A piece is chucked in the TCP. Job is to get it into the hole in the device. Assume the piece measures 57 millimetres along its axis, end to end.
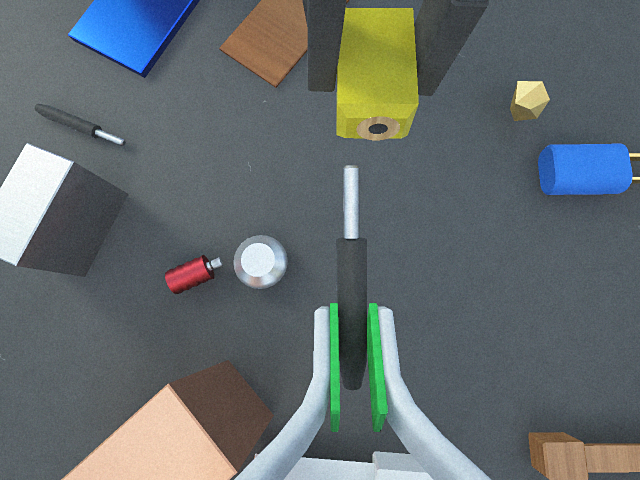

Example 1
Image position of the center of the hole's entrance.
[378, 128]
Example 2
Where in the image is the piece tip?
[351, 165]
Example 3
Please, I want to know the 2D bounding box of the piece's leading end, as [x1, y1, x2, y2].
[345, 165, 357, 165]
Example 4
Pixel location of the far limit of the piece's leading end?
[351, 165]
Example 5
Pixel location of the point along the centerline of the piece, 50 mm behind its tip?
[352, 359]
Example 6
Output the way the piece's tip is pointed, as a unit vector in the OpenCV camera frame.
[-0.02, -0.98, -0.18]
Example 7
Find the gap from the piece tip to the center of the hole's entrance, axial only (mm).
10 mm
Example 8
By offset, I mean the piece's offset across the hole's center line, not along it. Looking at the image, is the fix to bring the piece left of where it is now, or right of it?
The fix is to bring it right.
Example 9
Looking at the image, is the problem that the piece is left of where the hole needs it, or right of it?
It's left of it.
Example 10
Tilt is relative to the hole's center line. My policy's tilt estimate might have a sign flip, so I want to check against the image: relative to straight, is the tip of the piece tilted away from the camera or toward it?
The tip is tilted toward the camera.
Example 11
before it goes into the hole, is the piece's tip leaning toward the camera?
yes
